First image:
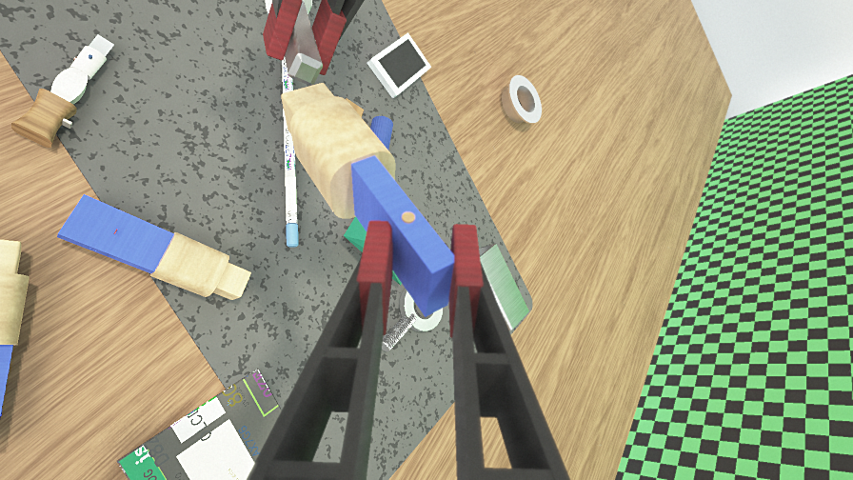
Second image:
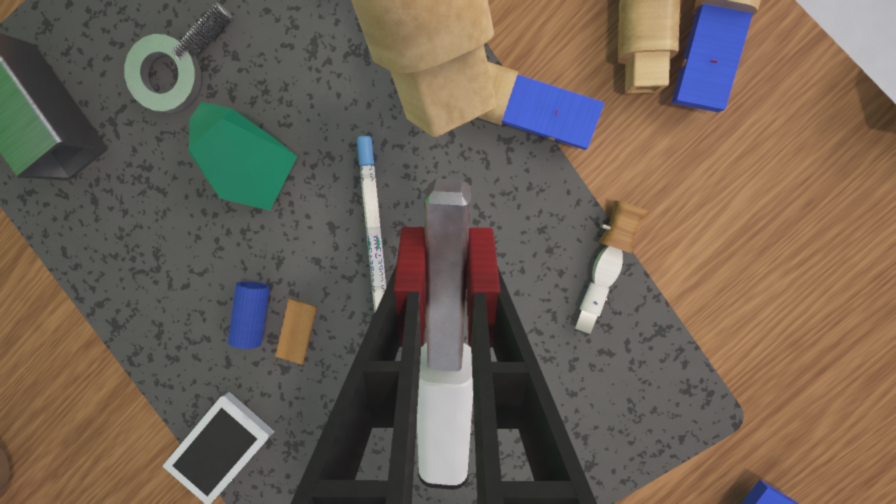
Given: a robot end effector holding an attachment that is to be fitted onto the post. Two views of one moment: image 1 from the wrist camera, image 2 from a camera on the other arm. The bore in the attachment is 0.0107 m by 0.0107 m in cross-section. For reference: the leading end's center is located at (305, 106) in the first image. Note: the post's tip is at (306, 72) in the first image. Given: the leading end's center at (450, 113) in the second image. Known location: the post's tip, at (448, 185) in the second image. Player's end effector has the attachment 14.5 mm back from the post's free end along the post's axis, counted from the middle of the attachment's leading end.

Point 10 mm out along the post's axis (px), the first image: (309, 87)
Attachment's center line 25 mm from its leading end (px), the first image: (337, 150)
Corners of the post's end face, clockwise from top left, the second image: (435, 177), (463, 179), (461, 193), (431, 191)
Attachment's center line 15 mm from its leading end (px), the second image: (430, 41)
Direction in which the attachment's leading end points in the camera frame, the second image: [0.26, 0.74, 0.62]
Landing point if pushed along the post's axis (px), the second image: (449, 174)
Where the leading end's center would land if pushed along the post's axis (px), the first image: (300, 85)
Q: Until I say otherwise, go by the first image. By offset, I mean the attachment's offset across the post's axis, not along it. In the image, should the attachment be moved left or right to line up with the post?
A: Right
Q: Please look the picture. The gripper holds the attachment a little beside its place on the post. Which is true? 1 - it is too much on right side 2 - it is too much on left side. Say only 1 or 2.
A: 2
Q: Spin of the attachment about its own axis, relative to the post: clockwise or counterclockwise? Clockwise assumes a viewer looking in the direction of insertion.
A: Counterclockwise
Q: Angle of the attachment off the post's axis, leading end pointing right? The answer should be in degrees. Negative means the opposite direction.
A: -16
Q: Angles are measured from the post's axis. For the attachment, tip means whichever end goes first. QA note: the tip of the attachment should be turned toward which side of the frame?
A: Right
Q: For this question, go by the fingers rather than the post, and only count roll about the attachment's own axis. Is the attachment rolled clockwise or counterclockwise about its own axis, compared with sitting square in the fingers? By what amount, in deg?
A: 3 degrees clockwise
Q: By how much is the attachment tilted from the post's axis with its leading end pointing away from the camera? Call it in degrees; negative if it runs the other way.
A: -5
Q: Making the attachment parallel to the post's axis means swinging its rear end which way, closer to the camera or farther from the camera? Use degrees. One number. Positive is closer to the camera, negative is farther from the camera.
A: 5
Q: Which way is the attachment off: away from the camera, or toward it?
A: away
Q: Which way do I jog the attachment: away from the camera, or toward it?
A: toward
